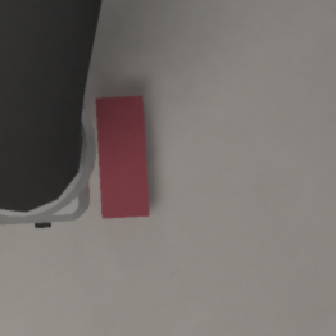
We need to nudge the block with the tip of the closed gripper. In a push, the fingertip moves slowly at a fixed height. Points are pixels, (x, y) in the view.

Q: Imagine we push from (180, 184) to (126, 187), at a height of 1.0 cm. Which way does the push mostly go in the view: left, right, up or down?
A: left

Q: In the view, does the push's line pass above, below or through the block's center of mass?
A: Below it

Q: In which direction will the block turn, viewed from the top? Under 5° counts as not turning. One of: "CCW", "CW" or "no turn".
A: CW
